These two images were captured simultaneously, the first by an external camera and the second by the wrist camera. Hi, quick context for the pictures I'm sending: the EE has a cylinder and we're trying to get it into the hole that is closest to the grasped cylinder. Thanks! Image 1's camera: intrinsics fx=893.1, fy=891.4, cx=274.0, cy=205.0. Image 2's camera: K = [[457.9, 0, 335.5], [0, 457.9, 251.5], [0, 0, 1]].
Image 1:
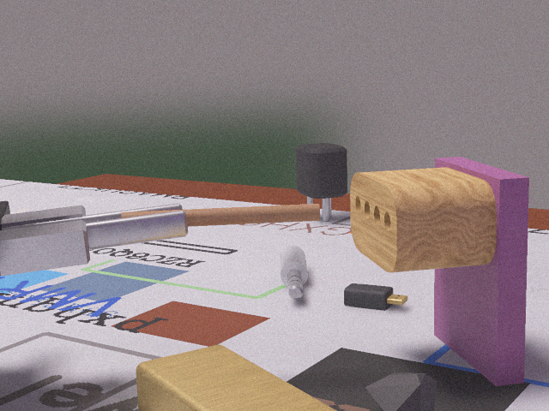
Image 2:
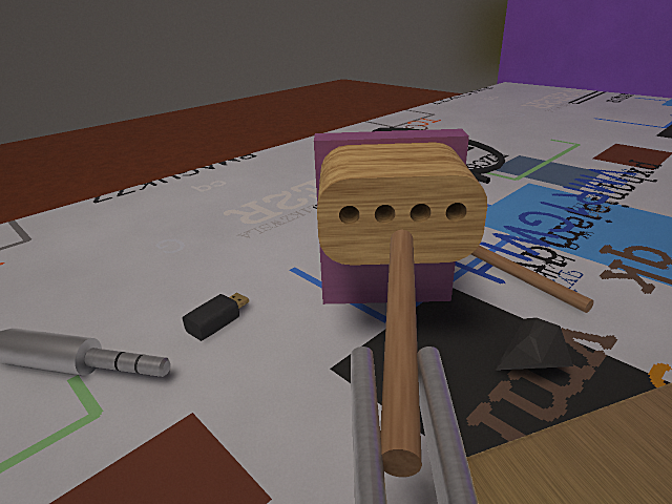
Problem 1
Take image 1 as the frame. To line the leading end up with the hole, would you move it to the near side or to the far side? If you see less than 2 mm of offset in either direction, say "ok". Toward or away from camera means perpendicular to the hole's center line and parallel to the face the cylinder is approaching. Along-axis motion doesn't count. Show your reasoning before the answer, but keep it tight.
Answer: Image 1: leading end at (319, 212), hole at (367, 209)
Image 2: leading end at (401, 239), hole at (384, 214)
Let g be the gap along the axis, d the offset away from image 1's camera, and s the offset downward in image 1
s ≈ -0.2 mm
In image 1 it looks 16.3 mm out along the axis: 0.95 g + 0.3 d = 16.3
In image 2 it looks 2.9 mm across the axis (right is positive): -1.0 d - 0.01 s = 2.9
Solving: g = 18.1 mm, d = -2.9 mm
Answer: Far side
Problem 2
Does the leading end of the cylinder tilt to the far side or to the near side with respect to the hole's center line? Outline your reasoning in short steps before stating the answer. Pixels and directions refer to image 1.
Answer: If it were straight, the cylinder would be seen about 76° from end-on
It's seen about 83° from end-on
Its back end leans 83 - 76 = 7° to the far side, so its leading end points to the near side
Answer: Near side
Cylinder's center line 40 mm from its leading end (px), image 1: (200, 217)
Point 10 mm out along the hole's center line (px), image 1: (339, 211)
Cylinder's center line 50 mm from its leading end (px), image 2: (400, 378)
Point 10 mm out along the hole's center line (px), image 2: (388, 229)
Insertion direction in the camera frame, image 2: [0.00, -0.49, 0.87]
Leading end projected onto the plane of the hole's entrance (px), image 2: (394, 211)
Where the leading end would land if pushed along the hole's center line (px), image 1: (369, 208)
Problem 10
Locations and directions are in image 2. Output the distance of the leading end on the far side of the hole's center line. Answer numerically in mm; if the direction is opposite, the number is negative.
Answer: -0.1
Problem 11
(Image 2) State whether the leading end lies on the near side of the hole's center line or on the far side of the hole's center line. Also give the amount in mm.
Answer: Near side, 0.1 mm
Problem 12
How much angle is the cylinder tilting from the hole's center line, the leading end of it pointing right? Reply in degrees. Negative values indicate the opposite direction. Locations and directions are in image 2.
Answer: 7
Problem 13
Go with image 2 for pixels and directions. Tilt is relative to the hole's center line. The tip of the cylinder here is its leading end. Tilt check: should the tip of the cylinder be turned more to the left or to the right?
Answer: left
